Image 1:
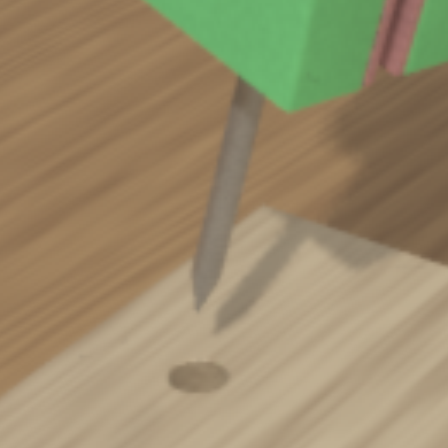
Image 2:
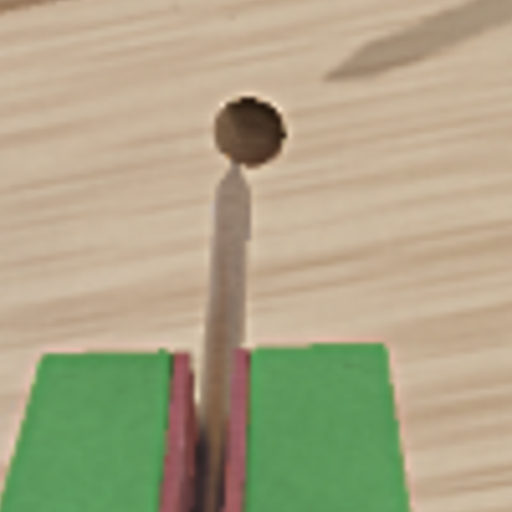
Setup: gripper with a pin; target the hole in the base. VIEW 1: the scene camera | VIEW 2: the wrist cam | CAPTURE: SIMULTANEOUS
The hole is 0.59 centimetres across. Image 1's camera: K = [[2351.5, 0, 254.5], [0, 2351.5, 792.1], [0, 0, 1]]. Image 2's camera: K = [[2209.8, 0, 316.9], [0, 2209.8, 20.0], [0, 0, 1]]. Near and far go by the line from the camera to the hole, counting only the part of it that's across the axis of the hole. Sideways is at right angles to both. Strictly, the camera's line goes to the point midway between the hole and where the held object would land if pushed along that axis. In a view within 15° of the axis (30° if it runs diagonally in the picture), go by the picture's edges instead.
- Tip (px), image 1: (197, 310)
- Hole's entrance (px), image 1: (198, 375)
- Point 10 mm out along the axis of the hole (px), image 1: (194, 285)
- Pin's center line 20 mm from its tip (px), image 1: (241, 129)
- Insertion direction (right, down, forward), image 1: [0.02, 0.73, 0.68]
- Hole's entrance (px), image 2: (249, 132)
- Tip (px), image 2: (235, 164)
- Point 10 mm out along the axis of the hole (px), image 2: (229, 171)
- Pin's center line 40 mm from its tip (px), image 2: (213, 495)
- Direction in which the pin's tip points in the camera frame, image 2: [0.00, -0.46, 0.89]
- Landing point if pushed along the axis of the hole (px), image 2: (249, 135)
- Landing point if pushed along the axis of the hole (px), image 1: (200, 376)
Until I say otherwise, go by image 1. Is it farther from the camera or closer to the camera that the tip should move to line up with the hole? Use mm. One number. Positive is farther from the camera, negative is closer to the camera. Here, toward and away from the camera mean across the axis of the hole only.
0
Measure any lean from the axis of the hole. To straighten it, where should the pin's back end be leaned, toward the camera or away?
It should be leaned away from the camera.
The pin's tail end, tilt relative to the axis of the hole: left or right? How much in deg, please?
Right, 13°
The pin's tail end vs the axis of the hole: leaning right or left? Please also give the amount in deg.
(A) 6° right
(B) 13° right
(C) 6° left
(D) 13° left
B
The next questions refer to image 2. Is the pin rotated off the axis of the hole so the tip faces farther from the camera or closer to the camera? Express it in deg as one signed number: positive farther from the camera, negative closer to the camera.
-8
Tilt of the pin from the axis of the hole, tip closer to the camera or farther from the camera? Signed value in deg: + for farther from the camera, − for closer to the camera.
-8
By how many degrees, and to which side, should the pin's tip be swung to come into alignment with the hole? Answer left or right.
12 degrees, right
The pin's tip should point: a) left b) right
b
